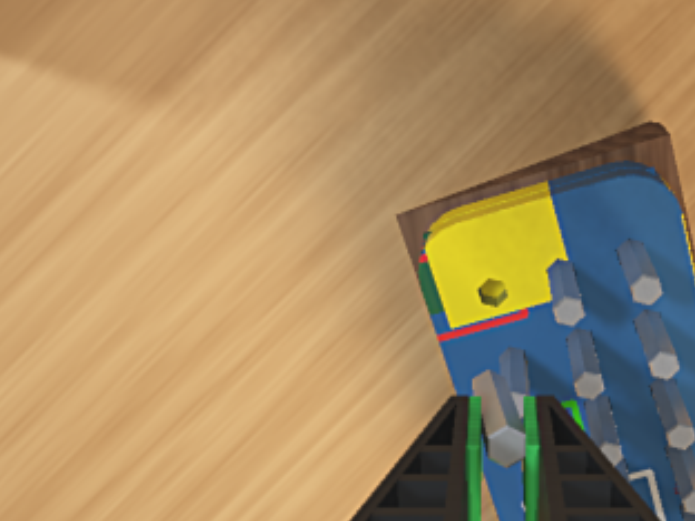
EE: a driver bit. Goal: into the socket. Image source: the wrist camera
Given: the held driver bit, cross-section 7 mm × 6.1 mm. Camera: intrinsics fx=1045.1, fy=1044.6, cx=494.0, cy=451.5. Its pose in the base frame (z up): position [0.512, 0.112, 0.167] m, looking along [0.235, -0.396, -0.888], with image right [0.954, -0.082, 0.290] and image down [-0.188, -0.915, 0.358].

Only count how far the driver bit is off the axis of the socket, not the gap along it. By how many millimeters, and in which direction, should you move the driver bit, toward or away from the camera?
1.7 mm away from the camera
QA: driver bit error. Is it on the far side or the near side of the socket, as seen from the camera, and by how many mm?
Near side, 1.7 mm
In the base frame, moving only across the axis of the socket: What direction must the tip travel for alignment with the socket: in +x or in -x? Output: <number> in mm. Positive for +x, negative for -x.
0.5
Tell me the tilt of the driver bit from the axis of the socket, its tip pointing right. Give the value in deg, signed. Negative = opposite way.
-4.8
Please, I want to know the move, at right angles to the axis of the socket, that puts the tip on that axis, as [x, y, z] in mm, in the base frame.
[0.5, -1.7, 0.0]
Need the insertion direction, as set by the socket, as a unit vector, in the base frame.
[0.29, 0.06, -0.95]
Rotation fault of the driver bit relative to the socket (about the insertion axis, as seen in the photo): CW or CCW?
CW
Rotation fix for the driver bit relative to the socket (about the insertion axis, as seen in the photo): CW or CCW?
CCW
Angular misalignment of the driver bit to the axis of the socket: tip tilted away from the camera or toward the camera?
away
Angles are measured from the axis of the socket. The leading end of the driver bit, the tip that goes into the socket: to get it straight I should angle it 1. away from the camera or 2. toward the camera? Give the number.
2
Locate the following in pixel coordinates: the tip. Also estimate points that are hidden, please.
[488, 386]
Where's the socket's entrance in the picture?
[492, 292]
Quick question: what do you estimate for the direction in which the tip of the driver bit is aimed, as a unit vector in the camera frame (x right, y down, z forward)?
[-0.09, -0.32, 0.94]
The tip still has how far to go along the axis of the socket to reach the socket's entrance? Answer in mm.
59.5 mm
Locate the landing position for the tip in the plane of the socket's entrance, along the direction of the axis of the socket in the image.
[490, 286]
